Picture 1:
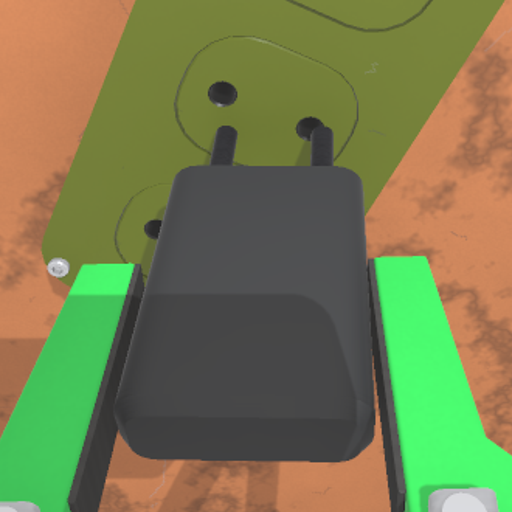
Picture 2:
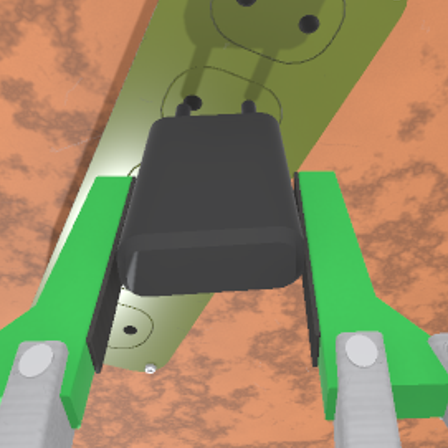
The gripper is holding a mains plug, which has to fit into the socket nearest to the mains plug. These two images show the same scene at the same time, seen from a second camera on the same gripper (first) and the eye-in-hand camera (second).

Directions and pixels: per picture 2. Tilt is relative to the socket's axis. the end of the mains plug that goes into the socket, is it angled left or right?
left
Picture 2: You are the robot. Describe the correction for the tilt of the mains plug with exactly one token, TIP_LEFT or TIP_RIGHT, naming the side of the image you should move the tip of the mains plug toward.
TIP_RIGHT
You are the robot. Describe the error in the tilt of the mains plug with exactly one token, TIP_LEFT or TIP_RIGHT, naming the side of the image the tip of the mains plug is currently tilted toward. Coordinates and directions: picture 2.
TIP_LEFT
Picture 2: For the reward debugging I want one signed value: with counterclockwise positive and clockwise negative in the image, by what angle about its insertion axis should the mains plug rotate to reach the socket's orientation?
-26.5°
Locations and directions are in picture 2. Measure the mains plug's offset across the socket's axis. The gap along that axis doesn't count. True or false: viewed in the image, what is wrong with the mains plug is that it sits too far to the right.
False
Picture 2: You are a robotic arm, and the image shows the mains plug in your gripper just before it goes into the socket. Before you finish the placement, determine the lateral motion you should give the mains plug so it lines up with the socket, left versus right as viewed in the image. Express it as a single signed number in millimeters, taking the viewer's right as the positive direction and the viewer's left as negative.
+1.8 mm
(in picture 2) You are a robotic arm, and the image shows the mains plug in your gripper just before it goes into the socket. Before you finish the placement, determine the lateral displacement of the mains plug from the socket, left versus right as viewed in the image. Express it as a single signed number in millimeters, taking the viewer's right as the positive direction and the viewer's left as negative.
-1.8 mm
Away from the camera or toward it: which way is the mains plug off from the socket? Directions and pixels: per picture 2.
toward
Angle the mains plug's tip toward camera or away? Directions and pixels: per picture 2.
toward
